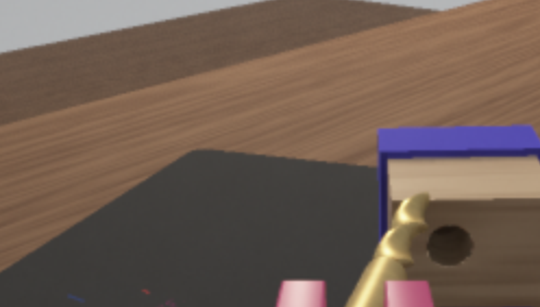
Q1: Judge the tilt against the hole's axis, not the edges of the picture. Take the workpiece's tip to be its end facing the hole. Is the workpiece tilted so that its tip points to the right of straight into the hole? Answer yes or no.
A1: yes
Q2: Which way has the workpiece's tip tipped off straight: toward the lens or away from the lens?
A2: Away from the lens, by 7°.
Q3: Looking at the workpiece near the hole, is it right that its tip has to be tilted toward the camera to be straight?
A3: Yes
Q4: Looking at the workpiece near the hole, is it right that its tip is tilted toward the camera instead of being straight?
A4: No
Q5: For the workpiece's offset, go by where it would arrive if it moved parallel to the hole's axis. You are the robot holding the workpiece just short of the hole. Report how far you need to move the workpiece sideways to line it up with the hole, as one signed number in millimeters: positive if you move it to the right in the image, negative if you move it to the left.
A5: +5 mm
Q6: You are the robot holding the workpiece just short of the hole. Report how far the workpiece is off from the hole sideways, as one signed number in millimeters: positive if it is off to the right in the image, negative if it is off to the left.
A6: -5 mm
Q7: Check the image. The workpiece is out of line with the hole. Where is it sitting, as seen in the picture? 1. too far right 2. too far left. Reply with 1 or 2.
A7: 2
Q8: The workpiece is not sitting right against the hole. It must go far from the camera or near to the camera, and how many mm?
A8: Far from the camera, by 12 mm.
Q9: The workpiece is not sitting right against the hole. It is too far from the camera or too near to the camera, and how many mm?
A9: Too near to the camera, by 12 mm.
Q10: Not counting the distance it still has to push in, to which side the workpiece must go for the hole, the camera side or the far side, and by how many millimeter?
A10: To the far side, 12 mm.
